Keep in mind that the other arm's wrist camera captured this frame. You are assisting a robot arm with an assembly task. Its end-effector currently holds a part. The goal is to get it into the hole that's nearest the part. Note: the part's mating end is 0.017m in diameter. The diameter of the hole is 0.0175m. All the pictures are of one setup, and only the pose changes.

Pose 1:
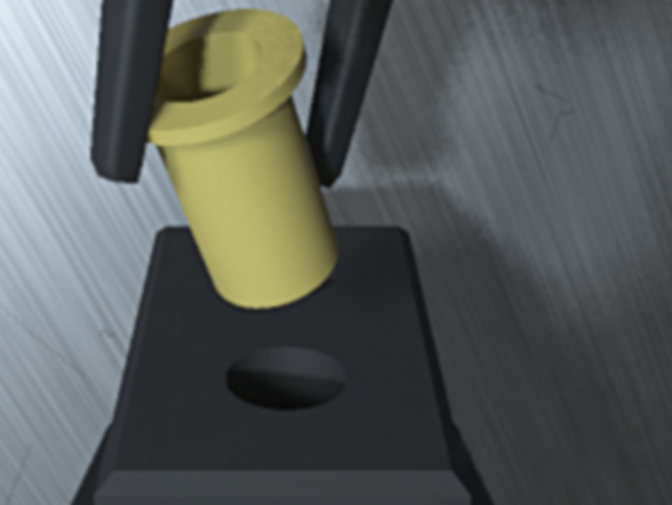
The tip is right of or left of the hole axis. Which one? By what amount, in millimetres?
Left, 2 mm

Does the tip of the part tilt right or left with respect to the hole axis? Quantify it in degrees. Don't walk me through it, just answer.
Right, 15 degrees

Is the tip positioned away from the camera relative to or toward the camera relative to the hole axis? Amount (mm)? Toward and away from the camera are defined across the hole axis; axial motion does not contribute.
Toward, 4 mm

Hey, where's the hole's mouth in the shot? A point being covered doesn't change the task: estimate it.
[286, 377]

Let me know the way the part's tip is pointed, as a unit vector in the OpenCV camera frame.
[0.26, 0.66, 0.71]

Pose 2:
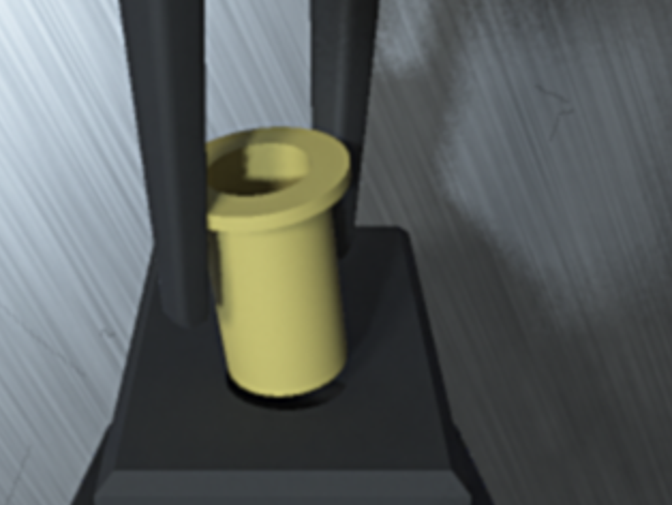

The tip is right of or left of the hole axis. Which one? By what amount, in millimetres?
0 mm

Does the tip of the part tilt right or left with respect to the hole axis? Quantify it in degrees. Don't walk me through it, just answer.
Right, 7 degrees

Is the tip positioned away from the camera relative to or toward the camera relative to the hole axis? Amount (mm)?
0 mm

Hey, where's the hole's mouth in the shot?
[286, 377]

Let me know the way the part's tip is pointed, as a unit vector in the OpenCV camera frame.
[0.13, 0.78, 0.62]

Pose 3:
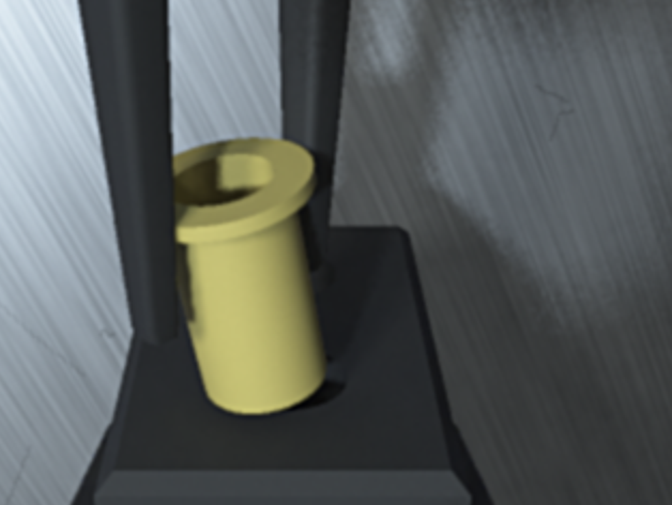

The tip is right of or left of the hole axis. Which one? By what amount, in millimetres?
Left, 3 mm

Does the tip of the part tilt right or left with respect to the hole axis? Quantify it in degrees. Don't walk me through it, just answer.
Right, 10 degrees

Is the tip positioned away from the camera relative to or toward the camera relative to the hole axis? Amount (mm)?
Toward, 5 mm

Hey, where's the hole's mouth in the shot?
[286, 377]

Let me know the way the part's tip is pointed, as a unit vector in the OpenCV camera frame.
[0.18, 0.80, 0.58]

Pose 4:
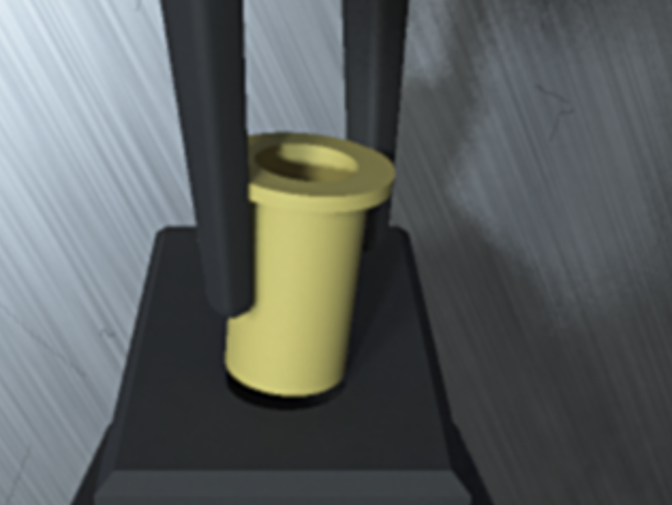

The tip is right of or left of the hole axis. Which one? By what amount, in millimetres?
0 mm

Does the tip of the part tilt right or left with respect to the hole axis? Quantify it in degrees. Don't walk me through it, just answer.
Left, 5 degrees

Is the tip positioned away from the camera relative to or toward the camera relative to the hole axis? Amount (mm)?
0 mm

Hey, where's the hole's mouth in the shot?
[286, 377]

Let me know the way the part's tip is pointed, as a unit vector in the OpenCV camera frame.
[-0.09, 0.86, 0.51]

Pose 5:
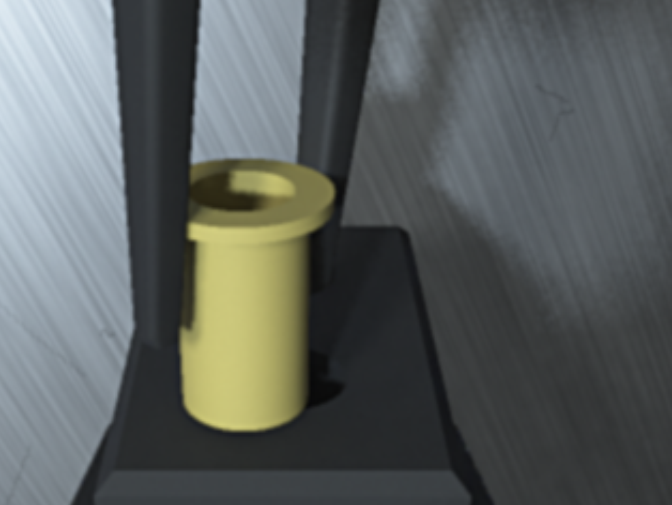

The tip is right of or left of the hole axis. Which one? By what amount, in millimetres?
Left, 6 mm

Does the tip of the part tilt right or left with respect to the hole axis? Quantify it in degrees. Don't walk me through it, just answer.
0 degrees

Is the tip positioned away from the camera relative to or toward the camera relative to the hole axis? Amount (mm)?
Toward, 7 mm

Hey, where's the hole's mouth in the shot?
[286, 377]

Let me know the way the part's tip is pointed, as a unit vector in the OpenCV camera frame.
[0.00, 0.86, 0.51]

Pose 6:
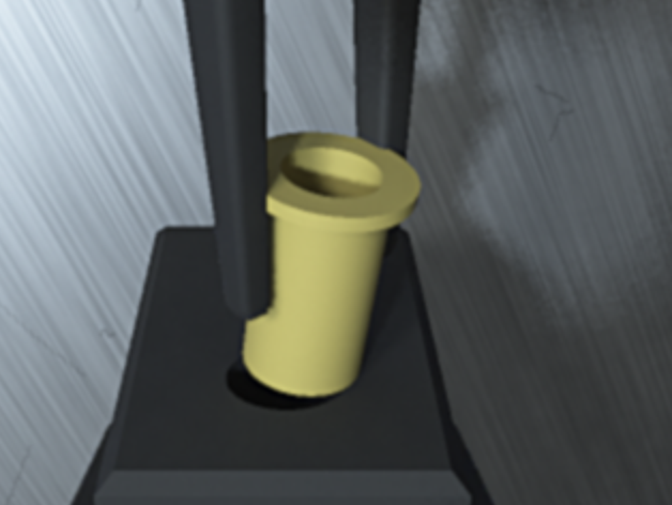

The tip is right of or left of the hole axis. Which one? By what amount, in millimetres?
Right, 2 mm

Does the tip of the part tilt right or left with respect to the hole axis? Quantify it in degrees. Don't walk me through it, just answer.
Left, 7 degrees

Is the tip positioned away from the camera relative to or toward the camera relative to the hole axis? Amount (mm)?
Away, 2 mm

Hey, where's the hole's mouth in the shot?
[286, 377]

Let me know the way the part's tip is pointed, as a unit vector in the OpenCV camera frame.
[-0.12, 0.79, 0.60]

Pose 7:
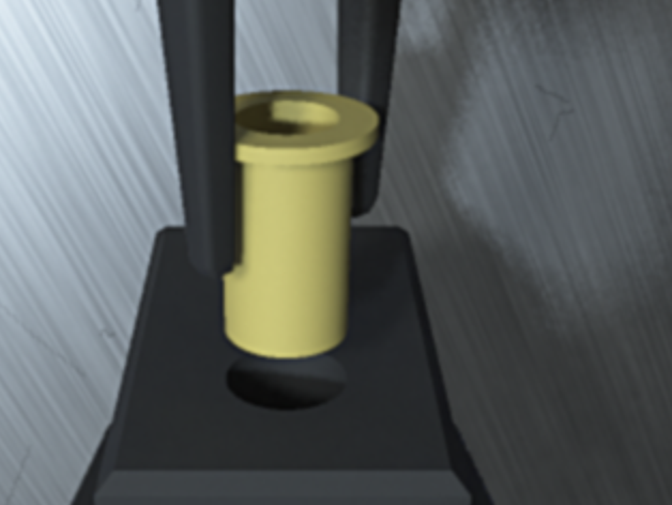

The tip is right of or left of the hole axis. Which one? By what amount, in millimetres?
0 mm

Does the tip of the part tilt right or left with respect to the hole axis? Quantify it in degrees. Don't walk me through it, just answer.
0 degrees

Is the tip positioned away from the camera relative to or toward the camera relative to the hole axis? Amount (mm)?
0 mm

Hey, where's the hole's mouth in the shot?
[286, 377]

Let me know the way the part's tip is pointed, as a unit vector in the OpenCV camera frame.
[0.00, 0.86, 0.51]
